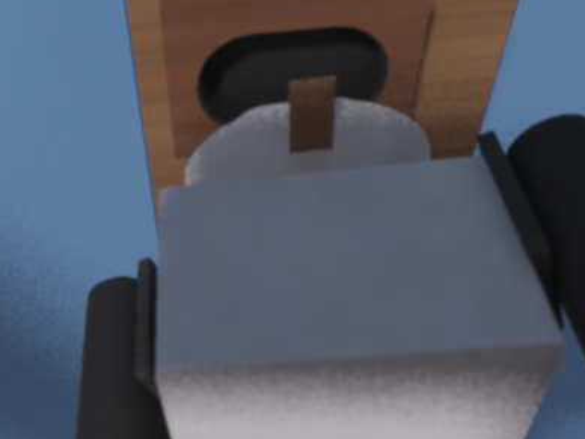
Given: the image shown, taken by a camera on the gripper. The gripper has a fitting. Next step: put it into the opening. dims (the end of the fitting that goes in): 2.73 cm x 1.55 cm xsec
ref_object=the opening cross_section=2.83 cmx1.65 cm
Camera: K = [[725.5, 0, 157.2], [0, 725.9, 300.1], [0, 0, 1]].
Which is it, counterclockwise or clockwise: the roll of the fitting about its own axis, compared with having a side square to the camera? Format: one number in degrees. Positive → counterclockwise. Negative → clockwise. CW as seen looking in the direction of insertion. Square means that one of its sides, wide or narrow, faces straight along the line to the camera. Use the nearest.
-8
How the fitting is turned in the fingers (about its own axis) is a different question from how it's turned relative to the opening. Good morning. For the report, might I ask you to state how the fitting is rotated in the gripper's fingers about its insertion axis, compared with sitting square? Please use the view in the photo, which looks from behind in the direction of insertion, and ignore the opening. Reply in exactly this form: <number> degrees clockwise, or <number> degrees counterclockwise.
20 degrees clockwise
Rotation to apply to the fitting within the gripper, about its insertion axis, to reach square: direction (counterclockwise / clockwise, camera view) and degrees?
counterclockwise, 20°
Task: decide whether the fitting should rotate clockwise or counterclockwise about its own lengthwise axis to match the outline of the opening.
clockwise
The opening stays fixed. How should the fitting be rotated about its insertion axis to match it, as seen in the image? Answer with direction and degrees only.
clockwise 3 degrees
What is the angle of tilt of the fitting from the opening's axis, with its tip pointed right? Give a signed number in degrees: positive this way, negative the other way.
1
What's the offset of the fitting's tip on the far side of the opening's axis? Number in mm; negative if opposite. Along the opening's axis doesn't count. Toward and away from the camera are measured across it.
2
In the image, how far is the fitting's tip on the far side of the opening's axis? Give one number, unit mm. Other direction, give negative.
2
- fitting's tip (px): [298, 134]
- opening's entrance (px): [291, 82]
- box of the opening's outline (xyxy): [200, 30, 384, 128]
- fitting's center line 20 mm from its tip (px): [315, 229]
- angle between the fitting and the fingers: 1°
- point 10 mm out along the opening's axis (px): [299, 121]
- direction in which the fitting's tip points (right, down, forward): [0.02, -0.77, 0.64]
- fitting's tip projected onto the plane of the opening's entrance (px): [290, 94]
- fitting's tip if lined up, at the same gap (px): [299, 121]
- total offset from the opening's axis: 2 mm
